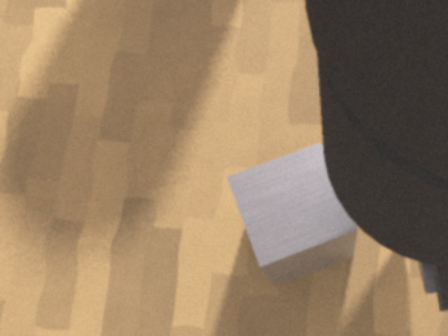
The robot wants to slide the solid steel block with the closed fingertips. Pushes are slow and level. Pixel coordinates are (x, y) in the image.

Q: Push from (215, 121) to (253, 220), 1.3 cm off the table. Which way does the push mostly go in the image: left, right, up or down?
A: down

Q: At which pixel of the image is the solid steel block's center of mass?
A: (296, 220)

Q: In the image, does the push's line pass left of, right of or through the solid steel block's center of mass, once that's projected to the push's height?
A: Left of it

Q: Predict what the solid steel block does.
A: It slides, and turns counterclockwise by about 55° (seen from above).
